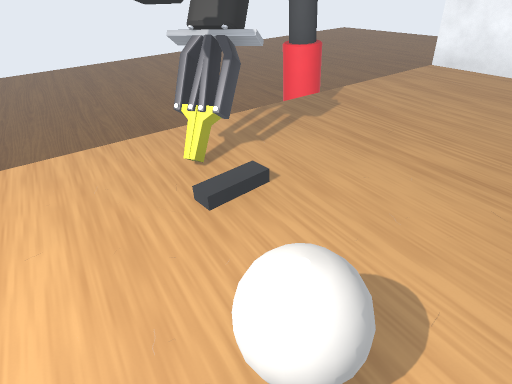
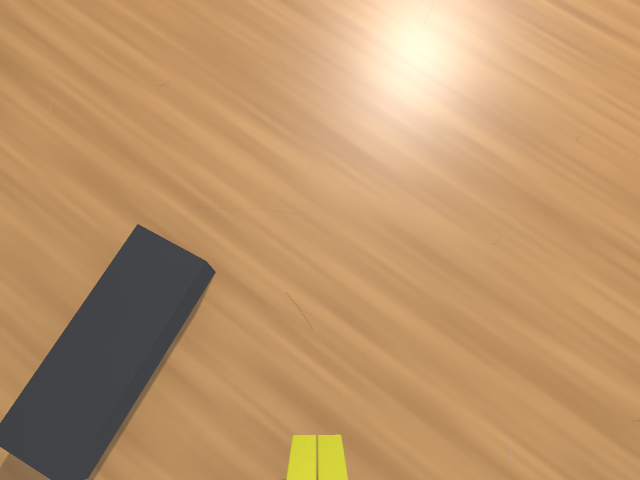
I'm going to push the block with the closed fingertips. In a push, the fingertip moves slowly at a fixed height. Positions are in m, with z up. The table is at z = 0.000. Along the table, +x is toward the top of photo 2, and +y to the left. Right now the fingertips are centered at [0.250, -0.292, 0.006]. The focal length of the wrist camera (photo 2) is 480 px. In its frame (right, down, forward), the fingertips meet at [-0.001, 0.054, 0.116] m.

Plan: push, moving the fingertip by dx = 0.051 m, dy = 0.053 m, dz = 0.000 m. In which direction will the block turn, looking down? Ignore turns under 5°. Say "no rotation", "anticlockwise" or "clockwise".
anticlockwise
